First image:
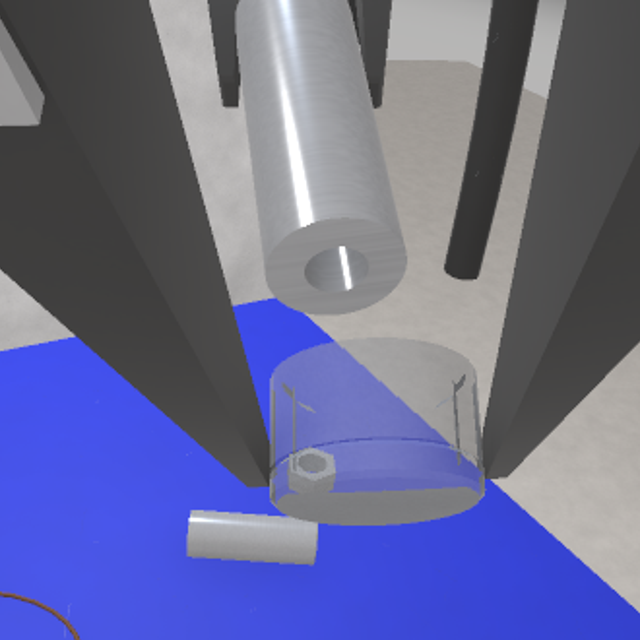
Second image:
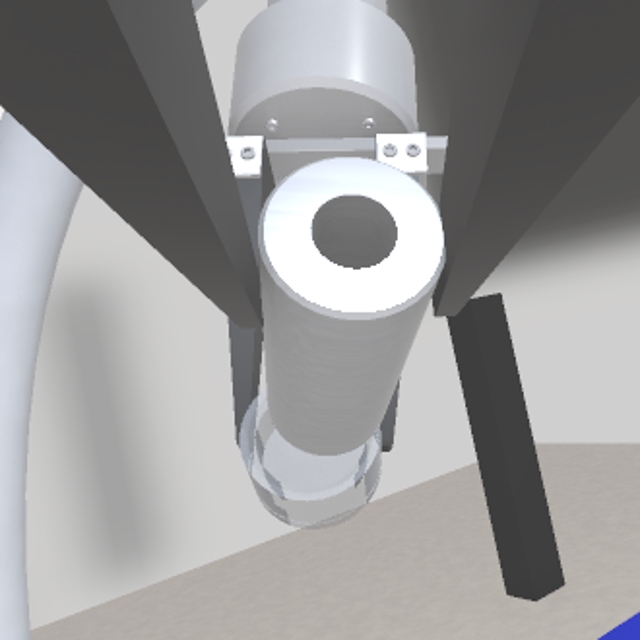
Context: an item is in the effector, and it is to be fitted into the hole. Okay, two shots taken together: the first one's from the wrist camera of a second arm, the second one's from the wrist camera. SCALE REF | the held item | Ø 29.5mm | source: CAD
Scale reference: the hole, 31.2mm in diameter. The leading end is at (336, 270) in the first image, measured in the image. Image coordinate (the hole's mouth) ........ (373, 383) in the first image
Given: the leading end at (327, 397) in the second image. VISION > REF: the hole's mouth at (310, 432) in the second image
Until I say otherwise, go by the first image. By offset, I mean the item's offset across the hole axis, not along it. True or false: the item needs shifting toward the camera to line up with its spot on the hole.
True
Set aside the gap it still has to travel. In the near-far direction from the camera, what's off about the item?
It's too far from the camera.
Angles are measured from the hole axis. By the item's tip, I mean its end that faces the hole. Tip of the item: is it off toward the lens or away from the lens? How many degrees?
Toward the lens, 9°
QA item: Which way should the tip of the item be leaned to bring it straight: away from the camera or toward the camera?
The tip should be leaned 9° away from the camera.
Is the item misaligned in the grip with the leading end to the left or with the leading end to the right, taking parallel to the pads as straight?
Right
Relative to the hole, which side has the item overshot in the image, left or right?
Left
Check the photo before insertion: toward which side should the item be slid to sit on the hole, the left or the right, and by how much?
The right, 6.7 mm
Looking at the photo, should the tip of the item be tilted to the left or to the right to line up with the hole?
To the left.
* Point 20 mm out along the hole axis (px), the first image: (370, 290)
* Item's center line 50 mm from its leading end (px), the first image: (307, 104)
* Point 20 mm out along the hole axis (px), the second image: (303, 398)
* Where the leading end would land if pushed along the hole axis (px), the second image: (334, 442)
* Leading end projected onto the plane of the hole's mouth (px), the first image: (339, 390)
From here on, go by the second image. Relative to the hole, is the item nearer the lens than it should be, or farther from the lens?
Nearer
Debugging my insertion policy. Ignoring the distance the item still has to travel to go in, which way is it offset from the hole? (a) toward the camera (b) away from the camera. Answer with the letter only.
a
